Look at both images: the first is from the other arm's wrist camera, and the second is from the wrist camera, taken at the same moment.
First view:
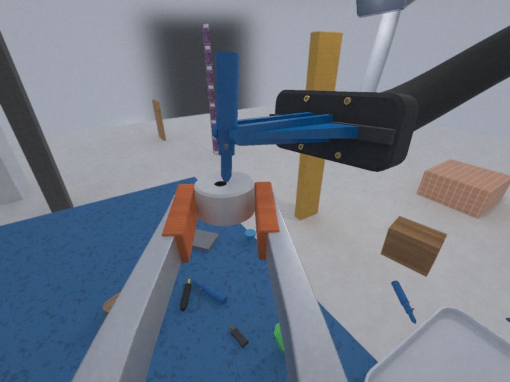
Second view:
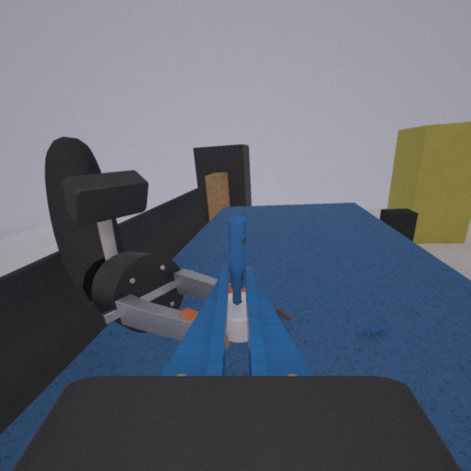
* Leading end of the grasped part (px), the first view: [226, 181]
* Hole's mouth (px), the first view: [220, 183]
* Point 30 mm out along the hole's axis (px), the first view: [216, 129]
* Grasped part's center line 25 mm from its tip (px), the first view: [226, 136]
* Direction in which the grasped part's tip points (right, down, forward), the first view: [-0.05, 0.94, 0.35]
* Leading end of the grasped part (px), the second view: [237, 304]
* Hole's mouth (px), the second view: [237, 301]
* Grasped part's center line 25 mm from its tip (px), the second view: [237, 274]
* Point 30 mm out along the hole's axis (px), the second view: [235, 263]
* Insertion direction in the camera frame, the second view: [0.03, 0.93, 0.36]
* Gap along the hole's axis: 0 mm
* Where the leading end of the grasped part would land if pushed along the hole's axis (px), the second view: [237, 304]
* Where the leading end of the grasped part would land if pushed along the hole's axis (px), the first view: [226, 181]
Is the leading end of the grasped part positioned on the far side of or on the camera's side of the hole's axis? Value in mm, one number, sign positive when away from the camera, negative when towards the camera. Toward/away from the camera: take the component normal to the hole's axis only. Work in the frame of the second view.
-4
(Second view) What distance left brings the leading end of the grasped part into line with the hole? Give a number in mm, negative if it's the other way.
0
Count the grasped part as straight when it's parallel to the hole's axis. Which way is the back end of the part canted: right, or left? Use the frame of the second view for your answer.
It's canted right.
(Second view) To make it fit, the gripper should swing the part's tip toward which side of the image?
Right
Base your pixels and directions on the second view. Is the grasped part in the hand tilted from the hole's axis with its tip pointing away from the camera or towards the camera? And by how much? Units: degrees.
6.2° away
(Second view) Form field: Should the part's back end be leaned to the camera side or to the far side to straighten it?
The back end should be leaned 6.2° to the far side.
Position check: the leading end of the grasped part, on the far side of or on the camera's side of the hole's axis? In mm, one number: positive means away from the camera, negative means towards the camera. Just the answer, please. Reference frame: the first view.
2
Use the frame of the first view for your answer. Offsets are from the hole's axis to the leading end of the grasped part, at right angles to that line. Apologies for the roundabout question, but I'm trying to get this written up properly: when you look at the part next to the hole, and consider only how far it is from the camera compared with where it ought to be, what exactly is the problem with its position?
It's too far from the camera
